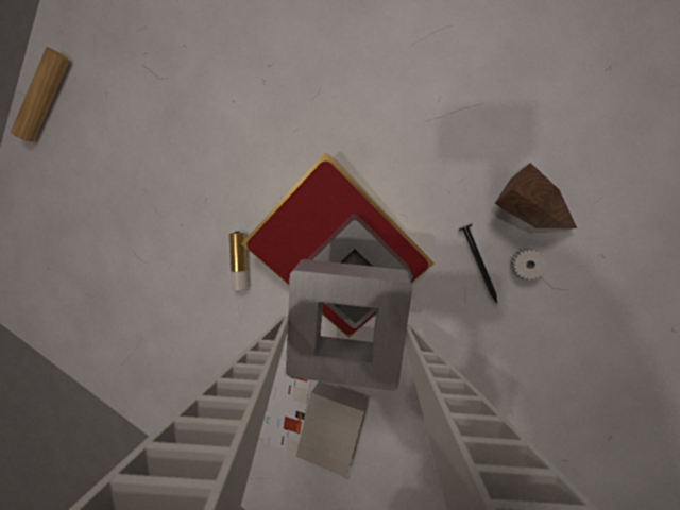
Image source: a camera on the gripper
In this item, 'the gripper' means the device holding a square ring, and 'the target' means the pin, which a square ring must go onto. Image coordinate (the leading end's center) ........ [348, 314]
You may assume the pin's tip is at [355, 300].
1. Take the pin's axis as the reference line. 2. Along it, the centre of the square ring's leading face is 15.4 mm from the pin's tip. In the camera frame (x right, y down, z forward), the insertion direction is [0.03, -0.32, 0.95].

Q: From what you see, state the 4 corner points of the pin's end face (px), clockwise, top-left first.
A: [328, 300], [355, 275], [382, 300], [355, 323]
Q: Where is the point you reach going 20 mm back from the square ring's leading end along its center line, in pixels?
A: [346, 330]
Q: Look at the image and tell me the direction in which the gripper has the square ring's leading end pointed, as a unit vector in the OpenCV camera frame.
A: [0.10, -0.25, 0.96]
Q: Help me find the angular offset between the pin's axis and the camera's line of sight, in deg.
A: 26 degrees
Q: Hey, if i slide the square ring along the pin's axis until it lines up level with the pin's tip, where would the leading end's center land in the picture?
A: [348, 302]
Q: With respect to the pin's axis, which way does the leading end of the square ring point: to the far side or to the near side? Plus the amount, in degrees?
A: far side, 4 degrees
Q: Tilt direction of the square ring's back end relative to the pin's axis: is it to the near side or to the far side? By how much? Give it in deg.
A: near side, 4 degrees
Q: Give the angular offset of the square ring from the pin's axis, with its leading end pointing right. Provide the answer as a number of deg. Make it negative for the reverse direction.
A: 4
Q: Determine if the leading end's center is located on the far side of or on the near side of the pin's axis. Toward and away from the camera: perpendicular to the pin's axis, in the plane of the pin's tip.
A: far side
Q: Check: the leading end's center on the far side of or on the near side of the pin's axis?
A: far side
